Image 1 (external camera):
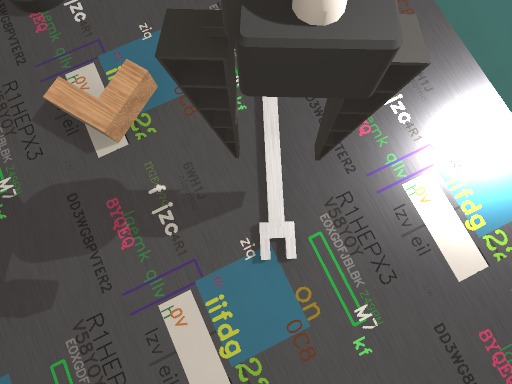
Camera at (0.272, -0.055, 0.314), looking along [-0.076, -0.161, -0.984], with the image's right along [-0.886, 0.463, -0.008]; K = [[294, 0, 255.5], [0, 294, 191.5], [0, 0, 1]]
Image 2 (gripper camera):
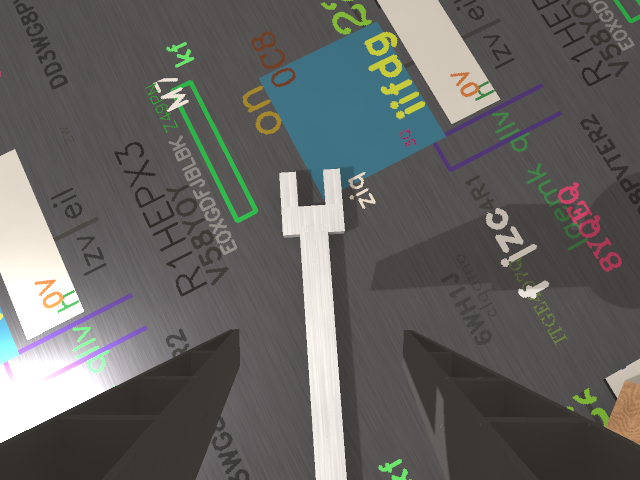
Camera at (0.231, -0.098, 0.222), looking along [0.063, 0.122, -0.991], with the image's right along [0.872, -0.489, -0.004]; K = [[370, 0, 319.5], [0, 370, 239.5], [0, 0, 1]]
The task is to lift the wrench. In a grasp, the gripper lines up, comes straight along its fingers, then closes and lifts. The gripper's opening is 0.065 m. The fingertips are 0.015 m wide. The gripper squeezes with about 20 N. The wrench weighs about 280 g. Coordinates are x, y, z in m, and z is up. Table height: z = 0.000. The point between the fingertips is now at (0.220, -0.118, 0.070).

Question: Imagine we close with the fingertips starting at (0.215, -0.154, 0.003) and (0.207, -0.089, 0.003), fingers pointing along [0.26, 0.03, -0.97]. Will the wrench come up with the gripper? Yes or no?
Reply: No
